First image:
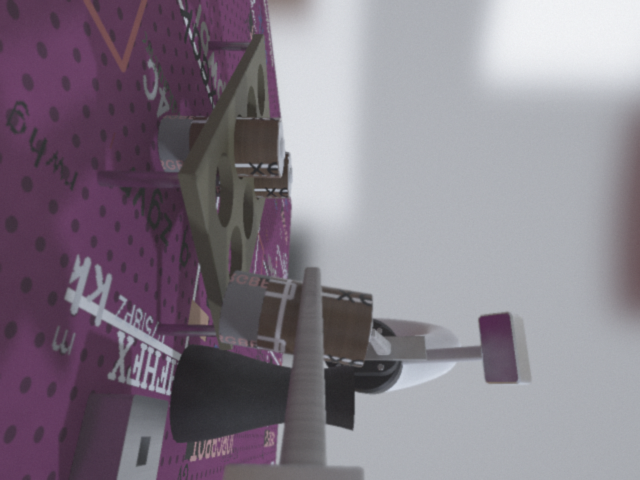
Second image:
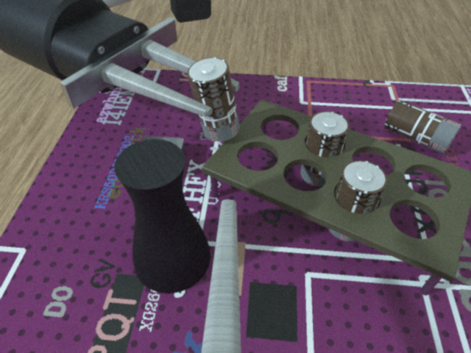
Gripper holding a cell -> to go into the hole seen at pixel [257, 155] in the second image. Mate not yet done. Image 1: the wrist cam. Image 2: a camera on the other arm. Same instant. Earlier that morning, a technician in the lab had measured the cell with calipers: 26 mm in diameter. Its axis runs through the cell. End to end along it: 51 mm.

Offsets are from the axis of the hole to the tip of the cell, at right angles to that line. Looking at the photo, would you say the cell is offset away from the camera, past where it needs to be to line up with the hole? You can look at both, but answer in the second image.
Yes

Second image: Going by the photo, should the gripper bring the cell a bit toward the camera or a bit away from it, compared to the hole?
A bit toward the camera, 22.2 mm.

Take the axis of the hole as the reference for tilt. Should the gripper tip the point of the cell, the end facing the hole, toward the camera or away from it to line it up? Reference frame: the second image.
Toward the camera

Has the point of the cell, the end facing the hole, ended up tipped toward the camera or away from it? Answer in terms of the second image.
Away from it

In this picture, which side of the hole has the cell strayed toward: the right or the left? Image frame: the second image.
It has strayed toward the left.

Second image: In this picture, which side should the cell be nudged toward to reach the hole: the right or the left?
It should be nudged toward the right.

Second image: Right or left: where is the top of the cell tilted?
left
